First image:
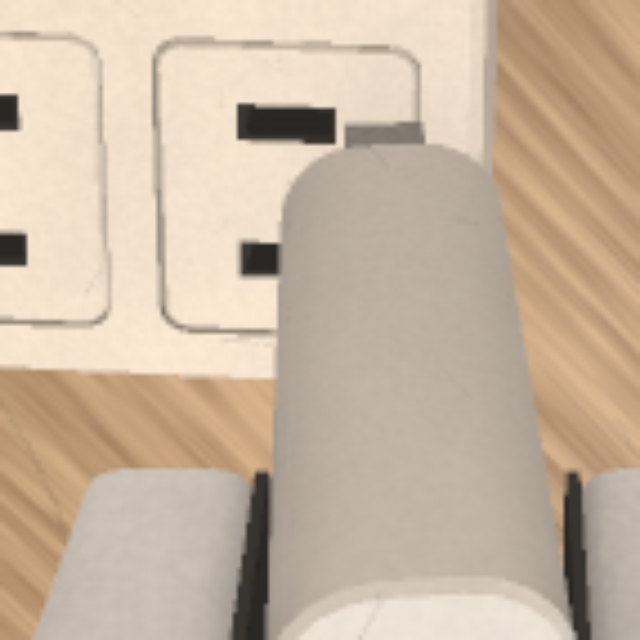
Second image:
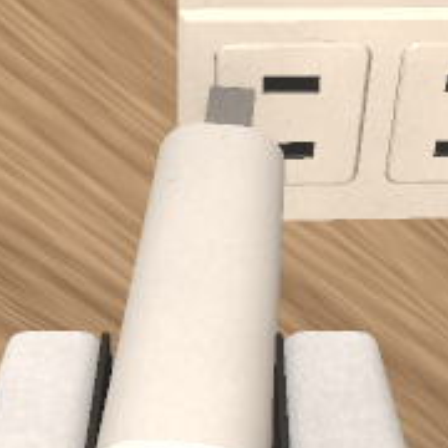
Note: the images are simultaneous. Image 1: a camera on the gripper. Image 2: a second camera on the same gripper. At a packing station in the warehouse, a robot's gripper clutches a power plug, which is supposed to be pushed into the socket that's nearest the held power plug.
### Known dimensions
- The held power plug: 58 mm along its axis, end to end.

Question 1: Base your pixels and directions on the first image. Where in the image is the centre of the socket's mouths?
[287, 193]

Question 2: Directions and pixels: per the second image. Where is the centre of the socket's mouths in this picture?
[288, 118]

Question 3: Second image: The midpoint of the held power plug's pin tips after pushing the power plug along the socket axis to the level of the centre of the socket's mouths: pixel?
[232, 120]

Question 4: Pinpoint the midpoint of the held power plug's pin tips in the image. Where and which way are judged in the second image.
[232, 123]

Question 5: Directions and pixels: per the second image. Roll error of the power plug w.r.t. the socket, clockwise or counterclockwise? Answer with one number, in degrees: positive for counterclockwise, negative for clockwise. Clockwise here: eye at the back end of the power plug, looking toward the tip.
1

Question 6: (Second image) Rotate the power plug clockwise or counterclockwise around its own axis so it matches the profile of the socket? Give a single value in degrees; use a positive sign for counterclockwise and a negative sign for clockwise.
-1

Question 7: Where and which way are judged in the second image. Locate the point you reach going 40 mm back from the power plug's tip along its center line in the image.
[201, 373]

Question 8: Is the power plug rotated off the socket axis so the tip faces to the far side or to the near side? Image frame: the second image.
Far side

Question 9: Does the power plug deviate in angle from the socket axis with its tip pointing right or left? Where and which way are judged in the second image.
Right

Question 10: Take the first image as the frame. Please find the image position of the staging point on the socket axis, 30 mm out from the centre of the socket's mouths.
[221, 437]

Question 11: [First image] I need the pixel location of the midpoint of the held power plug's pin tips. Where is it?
[384, 198]

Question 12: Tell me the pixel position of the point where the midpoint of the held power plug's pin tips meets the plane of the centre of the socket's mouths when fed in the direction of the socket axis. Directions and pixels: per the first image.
[385, 193]

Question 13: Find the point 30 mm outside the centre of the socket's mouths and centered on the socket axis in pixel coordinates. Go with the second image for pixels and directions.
[312, 293]

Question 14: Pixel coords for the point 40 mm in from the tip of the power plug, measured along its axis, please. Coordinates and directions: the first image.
[408, 565]

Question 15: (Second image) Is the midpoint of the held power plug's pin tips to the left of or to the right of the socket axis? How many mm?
Left, 8.2 mm
